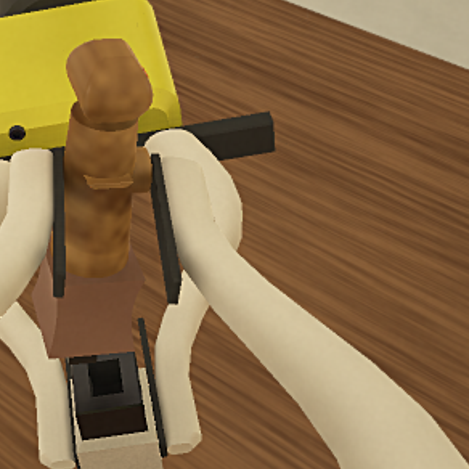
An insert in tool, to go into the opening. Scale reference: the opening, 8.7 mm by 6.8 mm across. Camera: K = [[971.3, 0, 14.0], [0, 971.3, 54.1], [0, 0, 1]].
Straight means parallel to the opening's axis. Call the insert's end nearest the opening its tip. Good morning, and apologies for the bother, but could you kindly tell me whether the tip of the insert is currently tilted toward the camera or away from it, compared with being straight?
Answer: Toward
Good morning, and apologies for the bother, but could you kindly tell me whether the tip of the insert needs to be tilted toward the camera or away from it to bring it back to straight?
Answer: Away
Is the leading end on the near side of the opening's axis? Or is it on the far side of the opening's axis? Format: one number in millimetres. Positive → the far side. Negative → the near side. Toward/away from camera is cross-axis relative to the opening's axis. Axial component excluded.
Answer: -1
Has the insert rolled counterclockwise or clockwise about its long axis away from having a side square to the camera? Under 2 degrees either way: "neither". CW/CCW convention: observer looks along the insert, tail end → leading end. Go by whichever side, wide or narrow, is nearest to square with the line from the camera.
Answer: counterclockwise
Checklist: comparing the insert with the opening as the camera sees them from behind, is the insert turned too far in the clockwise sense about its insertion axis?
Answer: No
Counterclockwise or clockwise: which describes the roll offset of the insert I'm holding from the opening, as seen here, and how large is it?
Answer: Counterclockwise, 9°.
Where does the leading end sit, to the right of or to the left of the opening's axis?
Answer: left
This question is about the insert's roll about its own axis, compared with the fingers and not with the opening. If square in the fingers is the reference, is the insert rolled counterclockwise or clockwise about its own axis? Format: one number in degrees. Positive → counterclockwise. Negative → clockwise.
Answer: 11
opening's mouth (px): [105, 377]
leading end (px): [78, 350]
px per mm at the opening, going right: 4.8
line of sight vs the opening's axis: 39 degrees
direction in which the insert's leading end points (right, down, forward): [-0.05, 0.88, 0.47]
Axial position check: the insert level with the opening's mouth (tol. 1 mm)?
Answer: no
